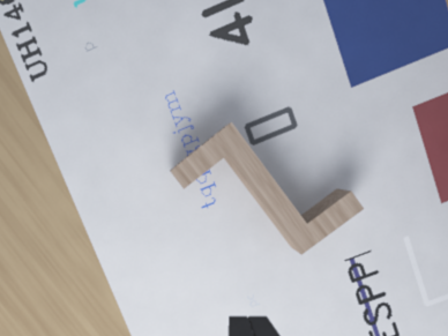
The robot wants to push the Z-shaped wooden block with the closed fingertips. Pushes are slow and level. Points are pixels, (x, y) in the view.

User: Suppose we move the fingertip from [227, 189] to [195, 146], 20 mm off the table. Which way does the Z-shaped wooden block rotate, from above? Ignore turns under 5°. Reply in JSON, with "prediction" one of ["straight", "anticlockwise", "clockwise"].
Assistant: {"prediction": "clockwise"}
